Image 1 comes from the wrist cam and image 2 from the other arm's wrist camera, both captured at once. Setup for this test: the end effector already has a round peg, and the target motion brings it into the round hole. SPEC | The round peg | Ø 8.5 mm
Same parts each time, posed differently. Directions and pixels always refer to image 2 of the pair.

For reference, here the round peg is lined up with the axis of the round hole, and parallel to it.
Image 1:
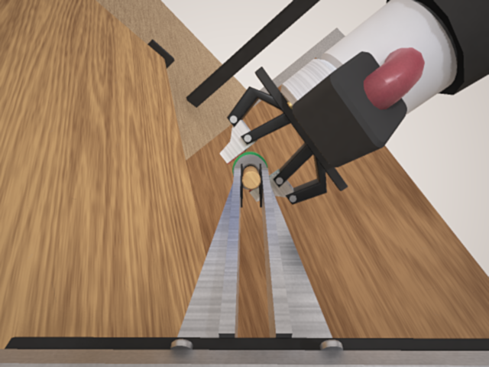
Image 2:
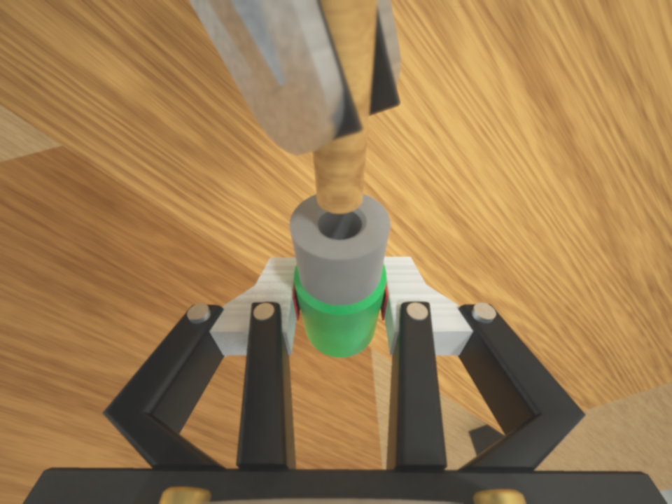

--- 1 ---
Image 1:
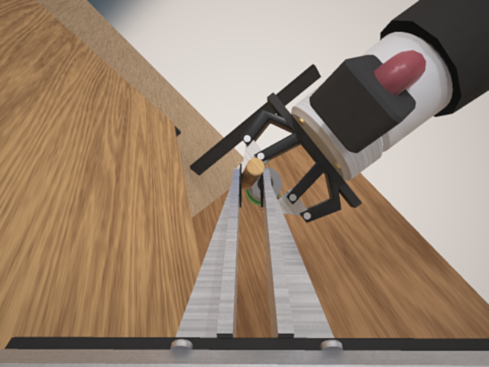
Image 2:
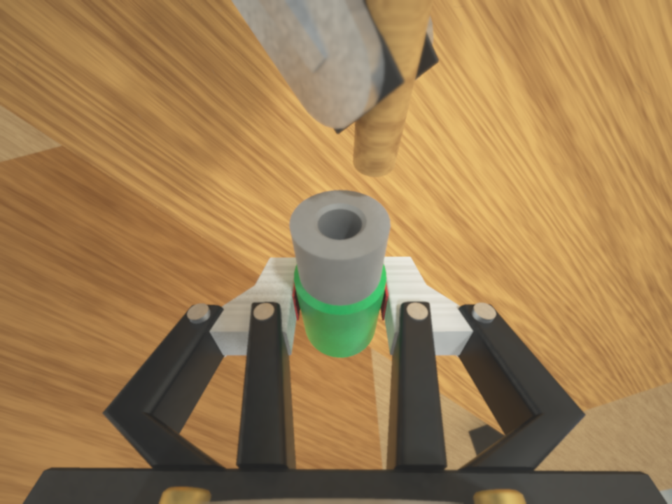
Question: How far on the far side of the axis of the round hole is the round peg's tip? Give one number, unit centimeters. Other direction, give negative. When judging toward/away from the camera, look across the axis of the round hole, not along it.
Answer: 0.96

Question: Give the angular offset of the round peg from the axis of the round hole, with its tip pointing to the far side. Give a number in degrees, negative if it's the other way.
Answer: 11.1
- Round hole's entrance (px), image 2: [339, 220]
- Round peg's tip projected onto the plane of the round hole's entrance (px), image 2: [370, 192]
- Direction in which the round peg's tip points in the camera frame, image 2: [0.01, 0.49, 0.87]

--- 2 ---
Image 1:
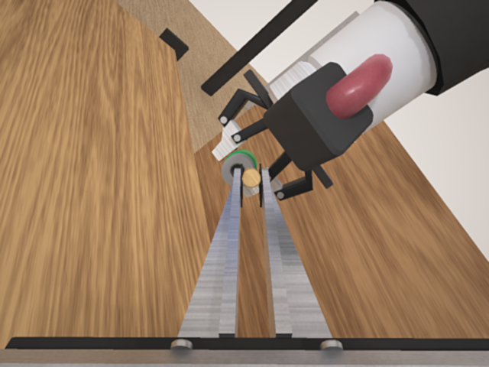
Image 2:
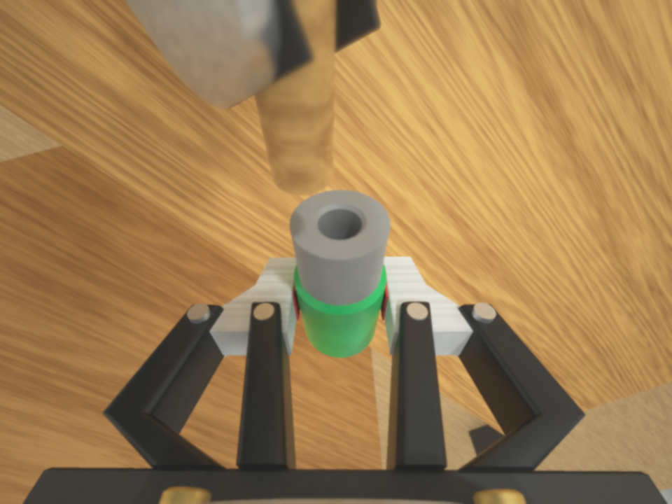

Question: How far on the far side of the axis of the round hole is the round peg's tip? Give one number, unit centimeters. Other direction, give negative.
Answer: -0.69

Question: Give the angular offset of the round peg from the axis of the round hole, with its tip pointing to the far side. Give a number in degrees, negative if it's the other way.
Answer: 5.7
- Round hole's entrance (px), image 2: [339, 220]
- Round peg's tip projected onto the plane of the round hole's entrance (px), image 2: [311, 247]
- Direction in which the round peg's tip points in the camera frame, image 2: [-0.02, 0.57, 0.82]

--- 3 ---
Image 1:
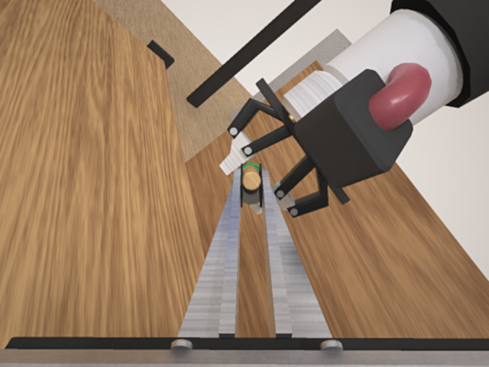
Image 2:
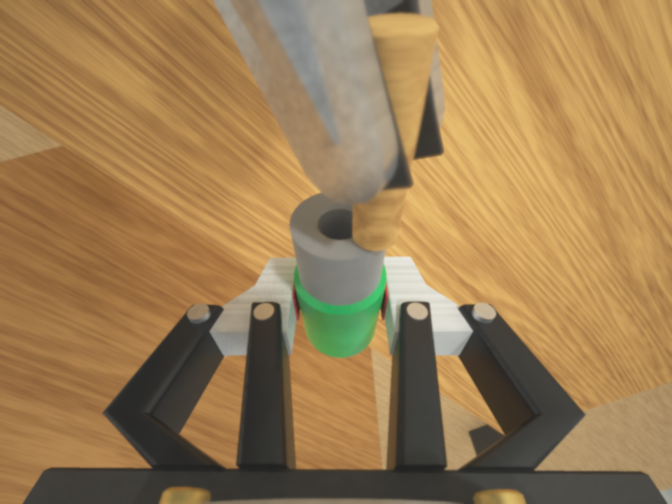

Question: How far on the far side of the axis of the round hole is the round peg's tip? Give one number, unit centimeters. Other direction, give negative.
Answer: -0.40

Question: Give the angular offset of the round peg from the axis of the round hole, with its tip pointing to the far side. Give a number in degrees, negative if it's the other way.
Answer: -0.2
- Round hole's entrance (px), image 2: [339, 220]
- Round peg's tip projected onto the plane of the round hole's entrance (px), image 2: [374, 236]
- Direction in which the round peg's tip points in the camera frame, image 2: [0.04, 0.65, 0.76]
